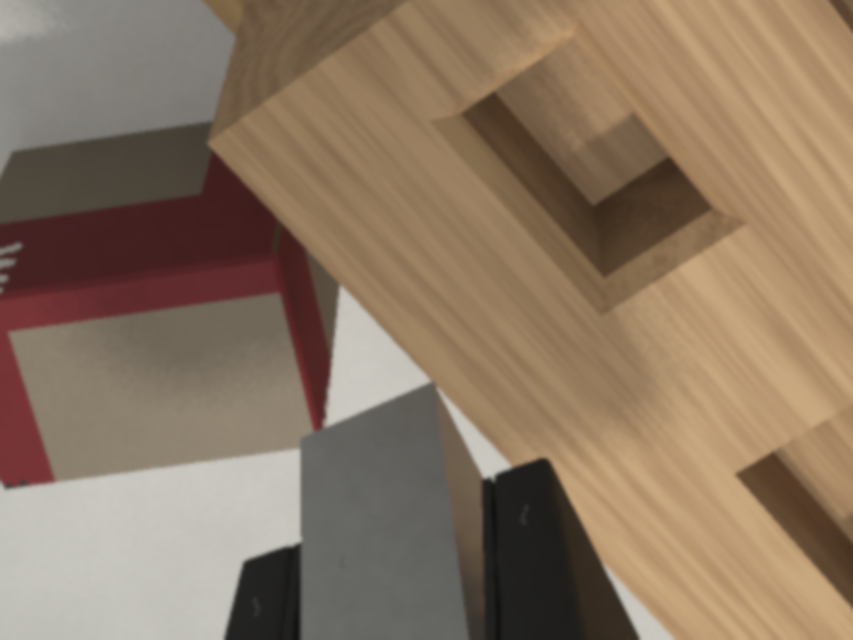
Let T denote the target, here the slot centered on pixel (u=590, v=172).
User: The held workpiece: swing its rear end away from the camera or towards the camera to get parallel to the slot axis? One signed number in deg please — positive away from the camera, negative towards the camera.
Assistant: 3.7

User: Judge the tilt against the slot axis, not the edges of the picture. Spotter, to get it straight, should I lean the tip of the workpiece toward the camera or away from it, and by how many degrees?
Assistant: Toward the camera, 3.7°

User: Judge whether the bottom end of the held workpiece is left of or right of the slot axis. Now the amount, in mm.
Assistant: left, 15.9 mm

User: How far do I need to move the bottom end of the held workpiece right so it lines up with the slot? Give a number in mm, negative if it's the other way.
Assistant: 15.9

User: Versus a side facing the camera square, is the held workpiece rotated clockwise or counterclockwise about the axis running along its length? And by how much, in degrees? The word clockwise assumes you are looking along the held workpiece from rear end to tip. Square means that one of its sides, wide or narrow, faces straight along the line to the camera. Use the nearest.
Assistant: counterclockwise, 18.5°

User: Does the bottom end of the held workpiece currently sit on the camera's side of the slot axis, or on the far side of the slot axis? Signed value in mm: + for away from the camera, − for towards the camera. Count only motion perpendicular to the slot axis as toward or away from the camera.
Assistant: 14.7

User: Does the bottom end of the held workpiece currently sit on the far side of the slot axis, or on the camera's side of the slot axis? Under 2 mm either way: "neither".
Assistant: far side

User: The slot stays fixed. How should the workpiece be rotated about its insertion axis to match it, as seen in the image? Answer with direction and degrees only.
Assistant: counterclockwise 14.3 degrees

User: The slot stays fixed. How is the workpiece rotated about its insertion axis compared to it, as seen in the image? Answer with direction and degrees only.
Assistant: clockwise 14.3 degrees
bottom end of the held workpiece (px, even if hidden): (420, 503)
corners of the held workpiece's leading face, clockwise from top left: (317, 435), (425, 388), (519, 569), (415, 613)
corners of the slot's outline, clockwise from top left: (460, 124), (573, 47), (716, 220), (605, 290)
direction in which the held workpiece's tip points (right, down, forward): [-0.09, -0.30, 0.95]
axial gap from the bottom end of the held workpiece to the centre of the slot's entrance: 24.4 mm
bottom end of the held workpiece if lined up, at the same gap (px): (616, 338)
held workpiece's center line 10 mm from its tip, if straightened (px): (418, 599)
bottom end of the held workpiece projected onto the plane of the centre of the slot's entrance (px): (424, 319)
